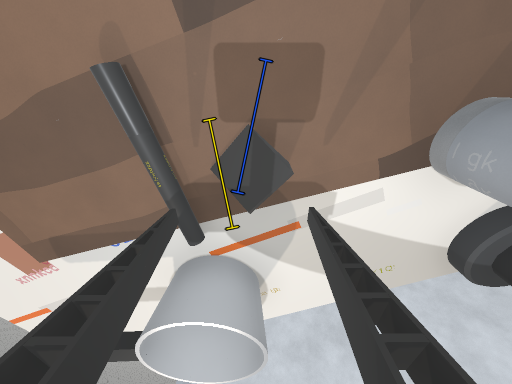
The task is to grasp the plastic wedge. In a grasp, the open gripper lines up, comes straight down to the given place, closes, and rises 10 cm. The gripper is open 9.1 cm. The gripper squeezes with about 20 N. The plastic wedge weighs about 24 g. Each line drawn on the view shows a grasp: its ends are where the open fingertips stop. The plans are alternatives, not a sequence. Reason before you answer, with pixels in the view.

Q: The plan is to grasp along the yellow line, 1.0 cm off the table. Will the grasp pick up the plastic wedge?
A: Open fingertips: (209, 119) and (232, 227)
Way in: clear.
The fingers overlap it by 0.4 cm from their tips.
They meet a corner or a slope.
That's too steep for friction to hold.
Answer: No.

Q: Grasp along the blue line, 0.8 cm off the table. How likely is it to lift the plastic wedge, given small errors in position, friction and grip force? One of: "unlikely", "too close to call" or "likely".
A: Open fingertips: (237, 192) and (266, 60)
Way in: a finger hits the plastic wedge at (243, 205).
Answer: unlikely
